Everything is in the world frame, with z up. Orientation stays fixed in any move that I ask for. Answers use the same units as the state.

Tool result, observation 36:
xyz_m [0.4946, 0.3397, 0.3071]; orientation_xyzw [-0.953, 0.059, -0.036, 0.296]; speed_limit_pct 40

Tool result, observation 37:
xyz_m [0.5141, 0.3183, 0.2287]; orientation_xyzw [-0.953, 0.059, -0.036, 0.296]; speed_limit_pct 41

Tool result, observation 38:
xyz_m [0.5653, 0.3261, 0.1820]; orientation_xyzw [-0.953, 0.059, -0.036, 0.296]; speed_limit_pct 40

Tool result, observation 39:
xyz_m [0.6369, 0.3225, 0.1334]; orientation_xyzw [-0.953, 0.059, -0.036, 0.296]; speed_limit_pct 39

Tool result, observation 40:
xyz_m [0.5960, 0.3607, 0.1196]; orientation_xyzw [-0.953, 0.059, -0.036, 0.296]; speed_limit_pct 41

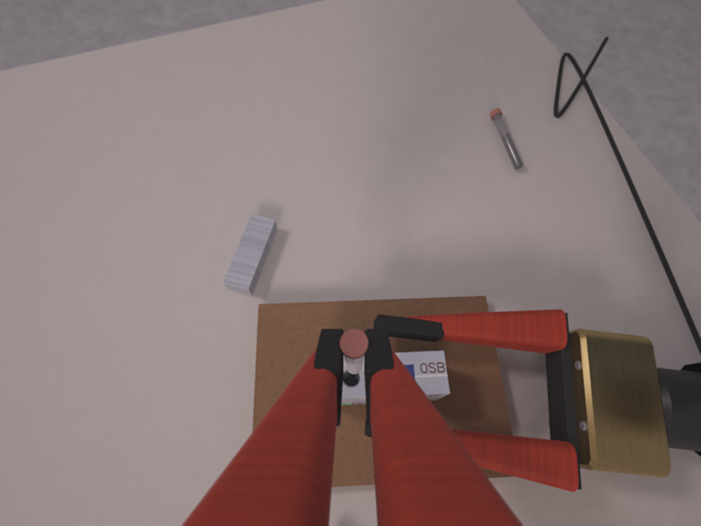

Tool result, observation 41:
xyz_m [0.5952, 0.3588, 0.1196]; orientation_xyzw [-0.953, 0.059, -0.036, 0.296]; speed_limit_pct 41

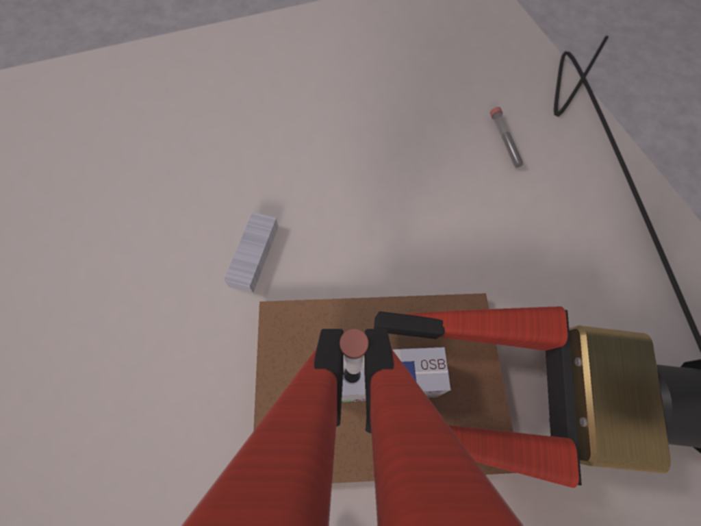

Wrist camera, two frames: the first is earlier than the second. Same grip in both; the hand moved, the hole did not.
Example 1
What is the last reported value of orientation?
[-0.953, 0.059, -0.036, 0.296]
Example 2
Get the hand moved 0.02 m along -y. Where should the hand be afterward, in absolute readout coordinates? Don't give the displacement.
[0.5952, 0.3388, 0.1196]
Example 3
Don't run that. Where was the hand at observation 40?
[0.5960, 0.3607, 0.1196]
